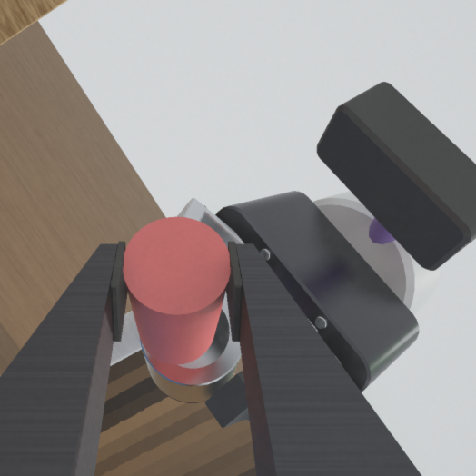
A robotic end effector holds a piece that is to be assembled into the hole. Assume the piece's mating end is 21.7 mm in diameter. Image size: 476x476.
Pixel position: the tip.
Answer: (176, 326)
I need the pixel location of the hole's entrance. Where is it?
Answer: (192, 330)
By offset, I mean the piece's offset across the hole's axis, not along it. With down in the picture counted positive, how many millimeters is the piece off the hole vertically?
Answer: 4.1 mm
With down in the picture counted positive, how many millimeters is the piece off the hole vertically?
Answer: 4.1 mm
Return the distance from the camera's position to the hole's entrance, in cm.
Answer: 18.7 cm
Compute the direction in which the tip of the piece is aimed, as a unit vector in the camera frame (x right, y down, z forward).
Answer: [-0.01, 0.57, 0.82]
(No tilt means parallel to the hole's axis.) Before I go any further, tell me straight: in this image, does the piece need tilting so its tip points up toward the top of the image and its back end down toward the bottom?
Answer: Yes
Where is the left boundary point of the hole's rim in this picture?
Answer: (155, 330)
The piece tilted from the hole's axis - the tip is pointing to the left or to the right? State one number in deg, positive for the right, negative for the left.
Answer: -1
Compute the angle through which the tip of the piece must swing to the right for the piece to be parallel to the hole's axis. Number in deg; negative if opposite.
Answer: +1
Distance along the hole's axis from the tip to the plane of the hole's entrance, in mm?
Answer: Unclear from nearly end-on: about 16 to 36 mm. A side view would settle it.
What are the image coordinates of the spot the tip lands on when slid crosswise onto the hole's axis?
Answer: (193, 311)
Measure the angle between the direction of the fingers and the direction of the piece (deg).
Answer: 59
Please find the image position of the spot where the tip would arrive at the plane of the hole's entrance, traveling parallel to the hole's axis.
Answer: (177, 344)
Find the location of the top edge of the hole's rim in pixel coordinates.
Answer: (192, 294)
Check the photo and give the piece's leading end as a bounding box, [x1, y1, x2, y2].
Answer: [138, 291, 214, 364]
